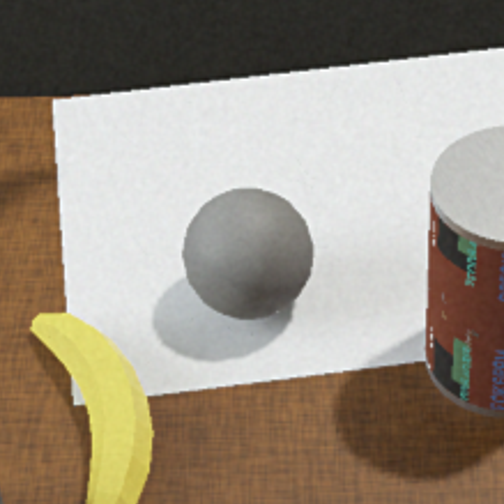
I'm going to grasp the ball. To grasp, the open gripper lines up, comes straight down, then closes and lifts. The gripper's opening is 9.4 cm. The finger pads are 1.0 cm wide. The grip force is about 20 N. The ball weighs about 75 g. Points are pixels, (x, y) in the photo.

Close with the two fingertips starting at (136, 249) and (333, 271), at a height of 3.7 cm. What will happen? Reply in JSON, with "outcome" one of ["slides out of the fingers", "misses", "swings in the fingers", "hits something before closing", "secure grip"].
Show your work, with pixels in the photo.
Way in: clear.
The fingers overlap it by 2.5 cm from their tips.
Width at the pads: 5.8 cm
Once gripped, the pads press on it about 20° from head-on.
Weight: about 75 g
Center of mass: (248, 253), 1.1 cm horizontally from the middle of where it's gripped
The pads can hold that.
Answer: {"outcome": "secure grip"}
